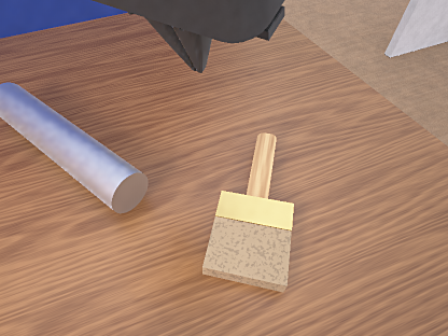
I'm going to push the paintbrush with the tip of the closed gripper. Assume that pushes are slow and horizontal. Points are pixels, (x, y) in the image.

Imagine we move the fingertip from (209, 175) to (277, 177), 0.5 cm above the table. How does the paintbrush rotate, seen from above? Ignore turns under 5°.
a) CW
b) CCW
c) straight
a
